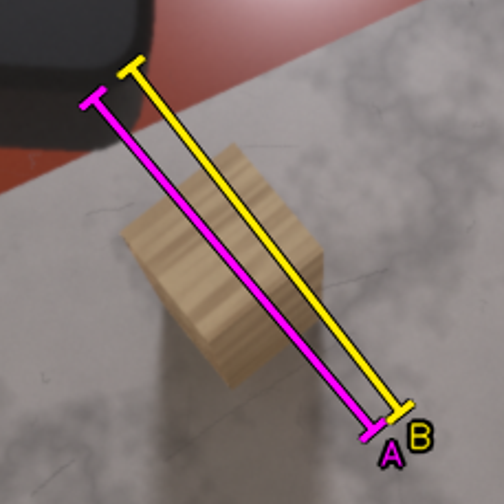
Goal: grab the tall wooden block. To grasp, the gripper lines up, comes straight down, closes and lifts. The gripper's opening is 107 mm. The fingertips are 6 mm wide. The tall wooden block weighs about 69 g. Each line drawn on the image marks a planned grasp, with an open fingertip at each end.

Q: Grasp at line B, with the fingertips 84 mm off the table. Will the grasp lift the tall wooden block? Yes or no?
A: Yes
